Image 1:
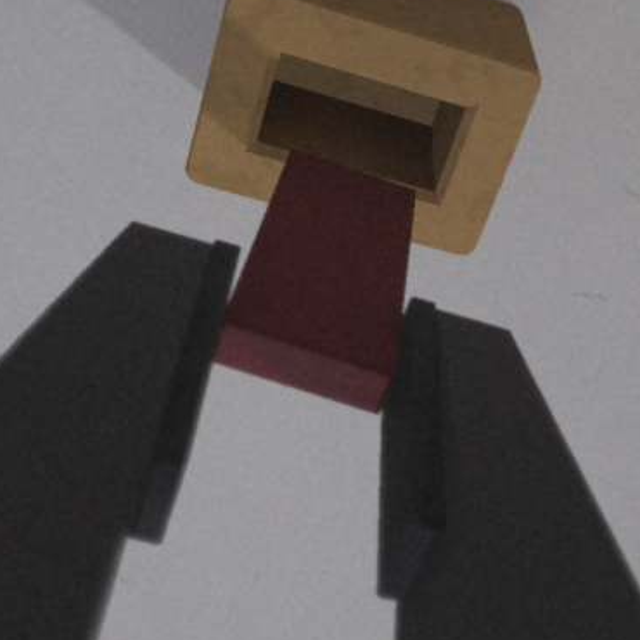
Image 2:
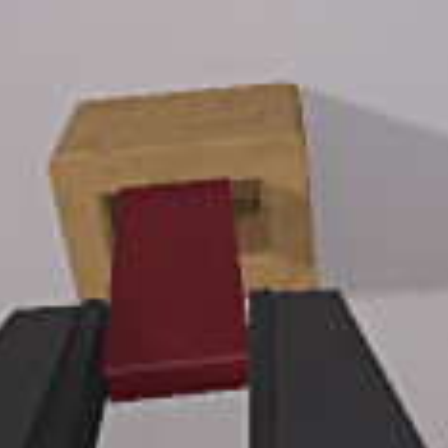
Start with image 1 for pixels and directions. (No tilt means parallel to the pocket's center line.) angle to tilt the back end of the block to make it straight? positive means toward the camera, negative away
-4°

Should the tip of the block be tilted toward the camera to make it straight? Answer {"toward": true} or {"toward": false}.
{"toward": true}

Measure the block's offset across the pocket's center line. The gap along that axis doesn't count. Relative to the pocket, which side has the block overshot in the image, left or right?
Left

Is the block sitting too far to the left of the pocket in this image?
Yes

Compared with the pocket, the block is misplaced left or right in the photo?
Left

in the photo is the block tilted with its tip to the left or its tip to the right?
right

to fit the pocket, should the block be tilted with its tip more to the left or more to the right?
left

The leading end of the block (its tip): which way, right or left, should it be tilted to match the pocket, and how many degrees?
Left, 3°

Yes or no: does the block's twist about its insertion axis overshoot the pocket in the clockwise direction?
Yes

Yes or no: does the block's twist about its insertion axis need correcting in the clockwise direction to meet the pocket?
No

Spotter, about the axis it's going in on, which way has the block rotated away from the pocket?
Clockwise

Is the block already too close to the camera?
No

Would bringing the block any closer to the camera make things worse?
No
